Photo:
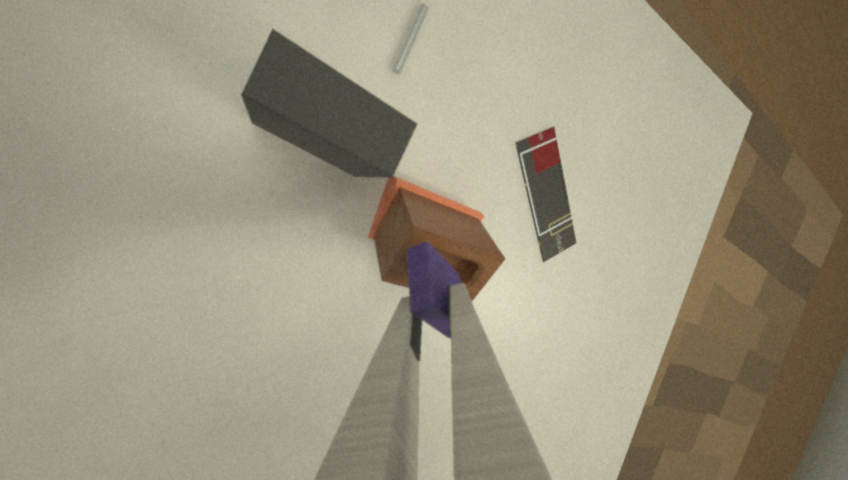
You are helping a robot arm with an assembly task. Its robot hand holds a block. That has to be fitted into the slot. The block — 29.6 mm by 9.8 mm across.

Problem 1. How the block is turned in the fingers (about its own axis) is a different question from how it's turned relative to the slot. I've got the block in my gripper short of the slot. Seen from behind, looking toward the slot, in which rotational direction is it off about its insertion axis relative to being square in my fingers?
Counter-clockwise
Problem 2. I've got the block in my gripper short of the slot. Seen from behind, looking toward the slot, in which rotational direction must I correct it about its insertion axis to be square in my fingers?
Clockwise
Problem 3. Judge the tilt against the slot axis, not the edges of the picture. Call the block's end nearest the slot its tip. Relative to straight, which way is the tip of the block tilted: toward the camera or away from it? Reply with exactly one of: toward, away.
toward
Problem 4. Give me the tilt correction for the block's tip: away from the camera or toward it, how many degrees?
Away from the camera, 12°
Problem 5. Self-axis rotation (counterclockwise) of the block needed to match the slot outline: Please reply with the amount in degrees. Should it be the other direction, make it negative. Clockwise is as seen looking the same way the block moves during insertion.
28
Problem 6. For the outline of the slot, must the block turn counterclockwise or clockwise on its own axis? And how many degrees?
Counterclockwise, 28 degrees
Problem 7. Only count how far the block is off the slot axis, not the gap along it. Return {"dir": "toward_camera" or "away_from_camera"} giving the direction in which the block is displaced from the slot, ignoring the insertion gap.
{"dir": "toward_camera"}
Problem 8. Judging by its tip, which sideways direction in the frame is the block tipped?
Right
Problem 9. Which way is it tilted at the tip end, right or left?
right
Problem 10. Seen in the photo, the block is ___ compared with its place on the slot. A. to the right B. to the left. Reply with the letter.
B
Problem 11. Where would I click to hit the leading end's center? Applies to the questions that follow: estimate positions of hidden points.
x=434, y=262
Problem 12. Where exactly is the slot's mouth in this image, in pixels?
x=445, y=269
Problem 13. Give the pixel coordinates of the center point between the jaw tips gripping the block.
x=434, y=296
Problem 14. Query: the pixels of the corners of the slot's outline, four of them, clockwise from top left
x=421, y=247, x=482, y=267, x=466, y=289, x=405, y=272
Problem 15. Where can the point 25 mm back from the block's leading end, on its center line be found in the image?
x=440, y=317
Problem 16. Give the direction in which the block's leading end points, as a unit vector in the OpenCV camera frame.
[-0.07, -0.78, 0.63]
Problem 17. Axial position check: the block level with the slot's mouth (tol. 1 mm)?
No
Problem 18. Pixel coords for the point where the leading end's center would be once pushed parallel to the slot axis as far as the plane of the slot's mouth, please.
x=429, y=248
